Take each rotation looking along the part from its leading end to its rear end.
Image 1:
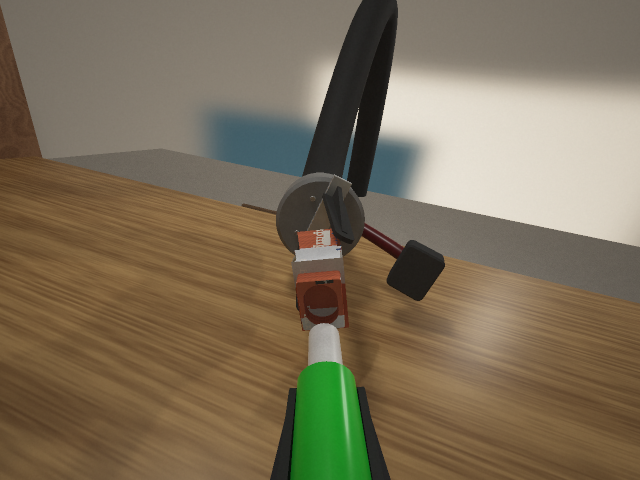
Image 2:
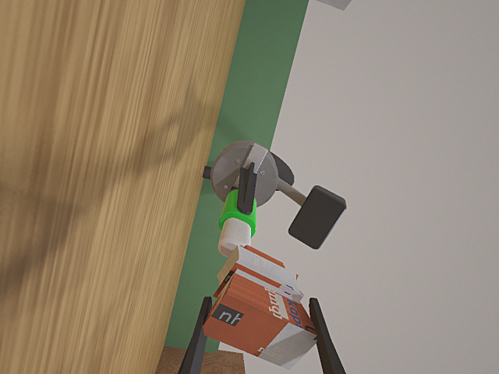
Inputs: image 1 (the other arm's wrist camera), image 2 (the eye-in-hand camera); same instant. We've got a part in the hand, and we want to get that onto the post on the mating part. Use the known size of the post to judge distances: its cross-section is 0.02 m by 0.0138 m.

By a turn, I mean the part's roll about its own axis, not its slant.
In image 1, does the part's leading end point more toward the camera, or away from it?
Toward
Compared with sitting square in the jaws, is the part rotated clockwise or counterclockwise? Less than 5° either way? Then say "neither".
Counterclockwise
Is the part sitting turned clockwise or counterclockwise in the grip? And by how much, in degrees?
Counterclockwise, 32°
